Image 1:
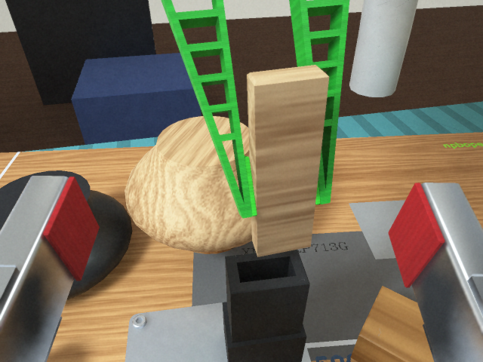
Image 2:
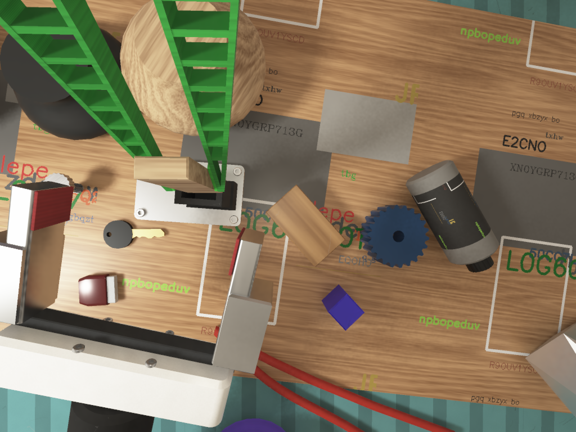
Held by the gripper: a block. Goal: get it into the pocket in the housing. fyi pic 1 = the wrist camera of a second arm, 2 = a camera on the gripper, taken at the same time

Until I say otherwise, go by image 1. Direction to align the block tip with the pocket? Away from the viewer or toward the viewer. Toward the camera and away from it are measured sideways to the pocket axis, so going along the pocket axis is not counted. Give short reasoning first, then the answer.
Image 1: leading end at [280, 244], pocket at [265, 269]
Image 2: leading end at [206, 185], pocket at [199, 191]
Let g be the gap along the axis, d the offset away from image 1's camera, and s the offset to the right in image 1
s ≈ 5.0 mm
In image 1 it looks 9.3 mm out along the axis: 0.63 g + 0.78 d - 0.02 s = 9.3
In image 2 it looks -4.1 mm across the axis (down is positive): -0.99 d + 0.1 s = -4.1
Solving: g = 9.2 mm, d = 4.6 mm
Answer: toward

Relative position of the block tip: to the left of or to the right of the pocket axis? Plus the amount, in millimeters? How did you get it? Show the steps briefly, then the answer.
Leading end at [280, 244], pocket at [265, 269]
Gap along the axis ≈ 9.2 mm
Pushed straight in, it lands at [279, 260]
Its miss has a component of 12.8 px to the right
Scale that way ≈ 2.58 px/mm
Offset = 12.8 / 2.58 = 5.0 mm
Answer: 5.0 mm right

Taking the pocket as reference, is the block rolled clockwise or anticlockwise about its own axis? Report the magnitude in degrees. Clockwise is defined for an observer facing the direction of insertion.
4 degrees anticlockwise

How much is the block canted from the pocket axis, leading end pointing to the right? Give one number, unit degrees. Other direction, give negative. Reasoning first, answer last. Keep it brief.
Leading end at [280, 244]
50 mm back along its center line: [285, 127]
If it were straight, that would be at [292, 128]
The difference has a component of 6.9 px to the left
At about 3.41 px/mm, that's 6.9 / 3.41 = 2.0 mm
Its back end leans asin(2.0 / 50) = 2° that way, so its leading end points to the right
Answer: 2
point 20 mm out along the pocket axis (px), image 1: [268, 232]
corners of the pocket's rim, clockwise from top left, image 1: [236, 262], [289, 256], [296, 275], [240, 282]
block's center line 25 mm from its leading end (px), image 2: [193, 180]
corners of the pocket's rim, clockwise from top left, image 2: [182, 182], [216, 184], [215, 200], [181, 197]
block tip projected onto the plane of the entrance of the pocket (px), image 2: [209, 187]

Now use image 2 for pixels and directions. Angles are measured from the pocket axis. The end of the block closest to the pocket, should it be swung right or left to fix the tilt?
It should be swung left.
